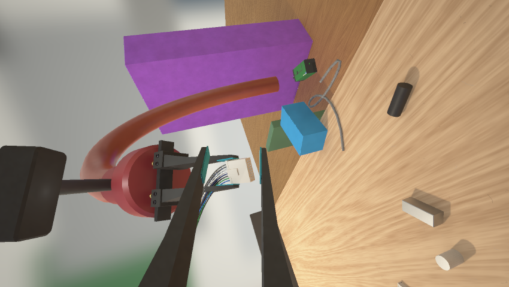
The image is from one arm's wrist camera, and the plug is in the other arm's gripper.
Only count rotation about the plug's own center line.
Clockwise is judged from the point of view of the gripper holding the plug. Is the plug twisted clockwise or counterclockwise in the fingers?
clockwise
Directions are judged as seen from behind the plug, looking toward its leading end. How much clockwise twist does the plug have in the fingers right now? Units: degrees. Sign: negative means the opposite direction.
18
